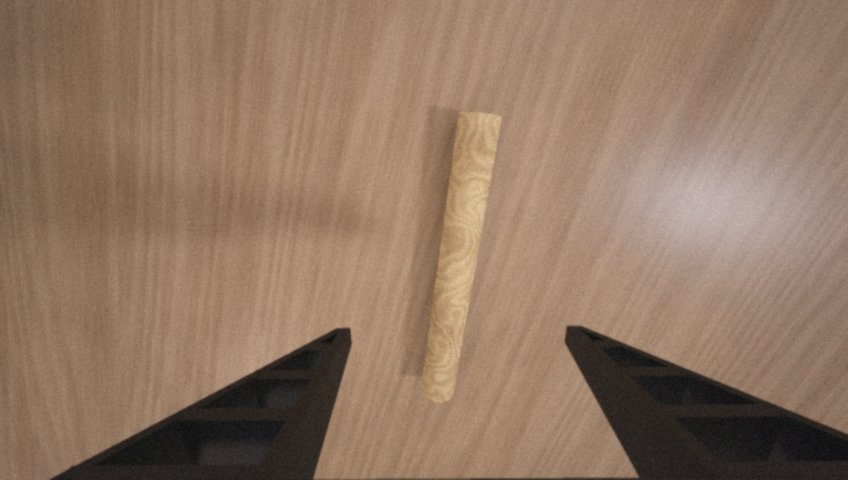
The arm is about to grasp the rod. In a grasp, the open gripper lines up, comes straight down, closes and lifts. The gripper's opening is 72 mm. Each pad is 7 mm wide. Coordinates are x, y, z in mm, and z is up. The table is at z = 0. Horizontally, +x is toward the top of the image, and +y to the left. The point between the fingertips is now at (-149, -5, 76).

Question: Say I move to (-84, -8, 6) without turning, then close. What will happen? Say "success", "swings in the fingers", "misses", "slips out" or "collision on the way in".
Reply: success
